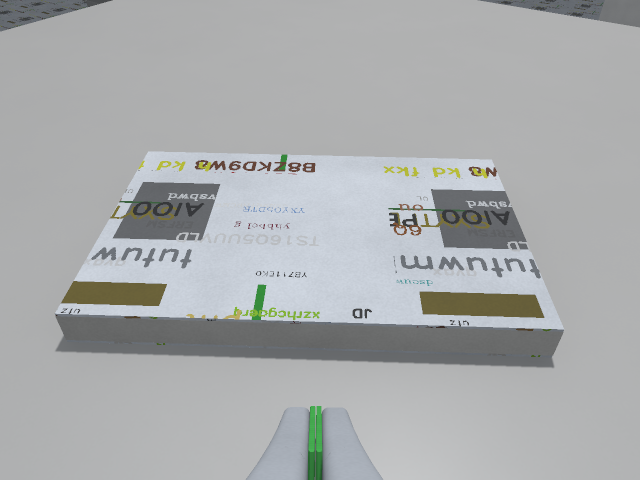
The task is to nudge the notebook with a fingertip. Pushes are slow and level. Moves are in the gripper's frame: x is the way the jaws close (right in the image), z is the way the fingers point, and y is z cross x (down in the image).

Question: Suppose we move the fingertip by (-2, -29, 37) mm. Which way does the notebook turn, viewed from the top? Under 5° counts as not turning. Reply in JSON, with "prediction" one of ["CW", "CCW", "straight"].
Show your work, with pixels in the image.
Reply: The push goes from (315, 422) to (310, 288).
In the image, it goes mostly up.
The center of mass is at (313, 235).
The push's line passes through the center of mass.
Pushing up, through the center of mass, slides it with almost no turn.
Answer: {"prediction": "straight"}

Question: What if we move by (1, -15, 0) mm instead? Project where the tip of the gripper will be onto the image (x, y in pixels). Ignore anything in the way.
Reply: (318, 359)

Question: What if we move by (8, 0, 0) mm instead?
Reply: (348, 422)
